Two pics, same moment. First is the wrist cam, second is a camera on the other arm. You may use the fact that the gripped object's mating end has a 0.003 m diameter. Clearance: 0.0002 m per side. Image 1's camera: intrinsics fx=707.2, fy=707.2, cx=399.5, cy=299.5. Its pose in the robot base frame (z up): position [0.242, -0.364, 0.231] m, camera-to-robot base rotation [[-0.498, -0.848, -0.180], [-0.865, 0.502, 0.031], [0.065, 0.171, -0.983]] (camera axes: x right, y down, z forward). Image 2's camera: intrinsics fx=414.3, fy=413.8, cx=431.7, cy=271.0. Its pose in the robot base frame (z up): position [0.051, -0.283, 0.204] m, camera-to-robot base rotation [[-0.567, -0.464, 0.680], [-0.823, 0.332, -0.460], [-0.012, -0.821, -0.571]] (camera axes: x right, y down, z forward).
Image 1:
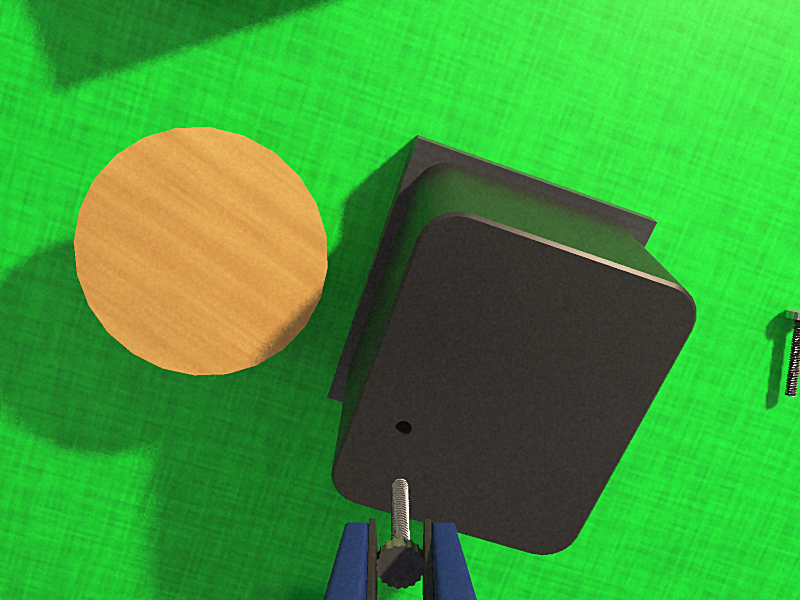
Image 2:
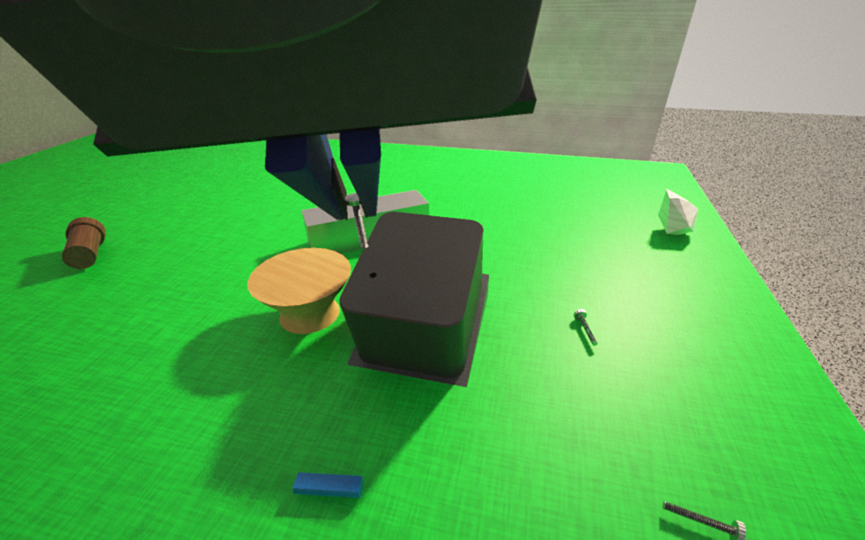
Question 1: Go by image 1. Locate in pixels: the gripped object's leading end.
[400, 485]
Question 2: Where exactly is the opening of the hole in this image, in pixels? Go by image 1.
[403, 428]
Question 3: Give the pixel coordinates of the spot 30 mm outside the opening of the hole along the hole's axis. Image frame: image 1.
[402, 530]
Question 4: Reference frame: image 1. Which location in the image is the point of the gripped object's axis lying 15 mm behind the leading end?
[400, 533]
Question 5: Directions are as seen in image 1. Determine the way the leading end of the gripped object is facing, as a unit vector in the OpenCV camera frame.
[0.00, -0.24, 0.97]
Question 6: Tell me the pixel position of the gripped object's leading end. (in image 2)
[364, 246]
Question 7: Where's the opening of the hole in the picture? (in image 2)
[373, 275]
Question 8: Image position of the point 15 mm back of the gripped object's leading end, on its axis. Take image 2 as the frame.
[358, 216]
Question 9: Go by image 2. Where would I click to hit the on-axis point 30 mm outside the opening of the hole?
[360, 225]
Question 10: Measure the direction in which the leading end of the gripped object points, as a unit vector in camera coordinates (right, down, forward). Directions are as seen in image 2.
[0.07, 0.77, 0.63]
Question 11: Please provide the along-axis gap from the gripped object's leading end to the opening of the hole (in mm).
18.3
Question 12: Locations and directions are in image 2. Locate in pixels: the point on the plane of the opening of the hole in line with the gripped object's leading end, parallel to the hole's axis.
[372, 275]
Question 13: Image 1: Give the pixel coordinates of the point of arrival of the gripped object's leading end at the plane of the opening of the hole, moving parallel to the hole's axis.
[401, 428]
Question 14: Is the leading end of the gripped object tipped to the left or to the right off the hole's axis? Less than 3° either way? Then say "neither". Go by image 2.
neither
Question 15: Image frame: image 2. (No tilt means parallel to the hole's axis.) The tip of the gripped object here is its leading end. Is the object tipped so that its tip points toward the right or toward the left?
Its tip points toward the left.
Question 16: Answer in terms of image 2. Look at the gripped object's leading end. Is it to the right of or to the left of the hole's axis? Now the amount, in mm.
0.5 mm left
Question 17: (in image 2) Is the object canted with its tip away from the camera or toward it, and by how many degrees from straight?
Tip toward the camera, 8°
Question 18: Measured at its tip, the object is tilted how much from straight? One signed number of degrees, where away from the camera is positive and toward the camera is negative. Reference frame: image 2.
-8°
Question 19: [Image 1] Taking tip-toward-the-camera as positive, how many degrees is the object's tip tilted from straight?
-8 degrees
